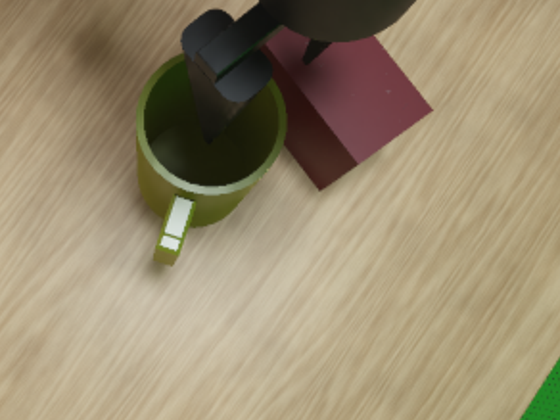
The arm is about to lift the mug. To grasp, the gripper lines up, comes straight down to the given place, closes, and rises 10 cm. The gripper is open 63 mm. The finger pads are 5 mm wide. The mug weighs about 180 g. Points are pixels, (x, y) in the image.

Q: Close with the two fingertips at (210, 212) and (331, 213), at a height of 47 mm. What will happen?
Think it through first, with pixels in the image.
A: Way in: a finger hits the mug at (220, 191).
Answer: A finger hits the mug on the way in.
